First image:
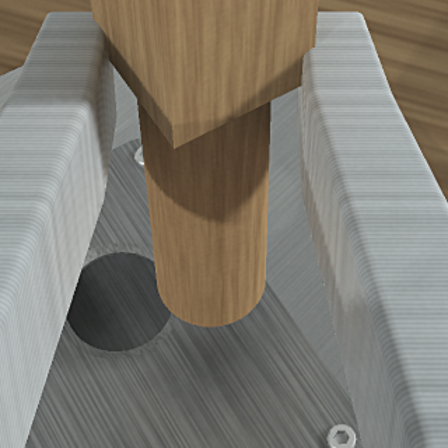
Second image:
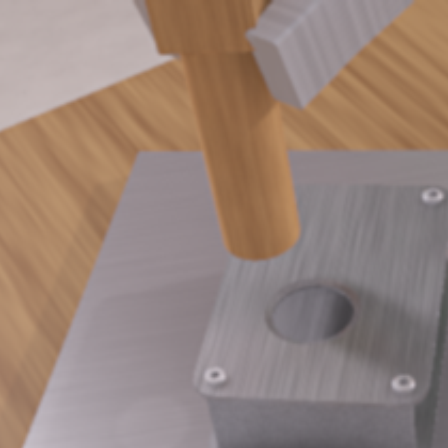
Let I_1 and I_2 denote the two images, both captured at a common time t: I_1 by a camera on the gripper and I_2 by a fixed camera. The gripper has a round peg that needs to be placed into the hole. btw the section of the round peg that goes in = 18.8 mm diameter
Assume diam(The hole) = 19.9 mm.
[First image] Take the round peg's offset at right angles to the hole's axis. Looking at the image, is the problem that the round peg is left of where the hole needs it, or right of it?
It's right of it.

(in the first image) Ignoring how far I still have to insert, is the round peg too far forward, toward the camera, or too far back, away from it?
It's too far forward.

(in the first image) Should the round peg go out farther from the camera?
Yes

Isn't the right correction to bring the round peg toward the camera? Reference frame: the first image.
No

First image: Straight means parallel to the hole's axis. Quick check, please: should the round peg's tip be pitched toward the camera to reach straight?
No
